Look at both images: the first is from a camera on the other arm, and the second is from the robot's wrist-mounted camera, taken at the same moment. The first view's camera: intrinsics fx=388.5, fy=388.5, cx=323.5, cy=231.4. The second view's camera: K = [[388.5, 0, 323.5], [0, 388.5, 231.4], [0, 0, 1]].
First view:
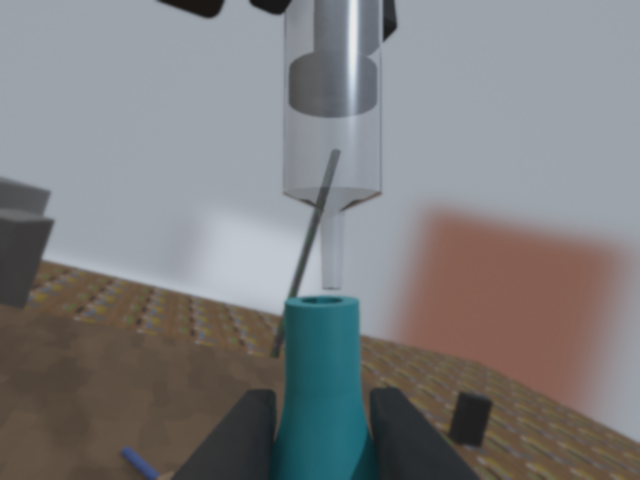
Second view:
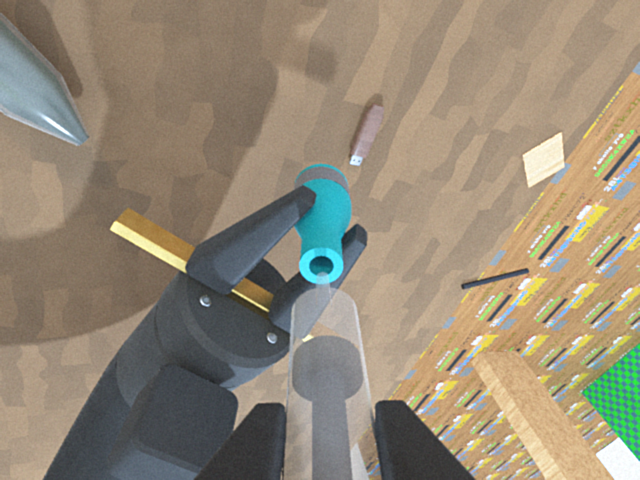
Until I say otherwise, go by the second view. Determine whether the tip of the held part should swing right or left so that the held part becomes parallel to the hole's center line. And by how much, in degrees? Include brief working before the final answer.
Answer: Tip at (322, 276)
50 mm back along its center line: (329, 415)
If it were straight, that would be at (323, 416)
The difference has a component of 5.8 px right
At about 4.7 px/mm, that's 5.8 / 4.7 = 1.2 mm
Its tail end leans asin(1.2 / 50) = 1° that way, so its tip points left
Answer: Right, 1 degree

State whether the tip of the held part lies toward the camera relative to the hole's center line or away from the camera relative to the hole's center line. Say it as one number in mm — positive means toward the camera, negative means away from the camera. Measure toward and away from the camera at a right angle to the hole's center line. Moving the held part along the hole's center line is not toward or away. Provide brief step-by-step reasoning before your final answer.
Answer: The second view: tip at (322, 276), hole at (321, 266)
The first view: tip at (331, 288), hole at (321, 300)
Let g be the gap along the axis, d the offset away from the second view's camera, and s the offset to the right in the second view
s ≈ 0.4 mm
In the second view it looks 3.5 mm out along the axis: 0.57 g + 0.82 d = 3.5
In the first view it looks 2.1 mm out along the axis: 0.99 g - 0.12 d + 0.09 s = 2.1
Solving: g = 2.4 mm, d = 2.6 mm
Answer: -2.6
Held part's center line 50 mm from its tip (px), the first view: (333, 25)
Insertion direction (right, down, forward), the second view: [-0.01, -0.49, 0.87]
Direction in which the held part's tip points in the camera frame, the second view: [-0.03, -0.49, 0.87]
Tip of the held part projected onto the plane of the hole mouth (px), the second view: (322, 272)
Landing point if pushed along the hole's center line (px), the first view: (332, 301)
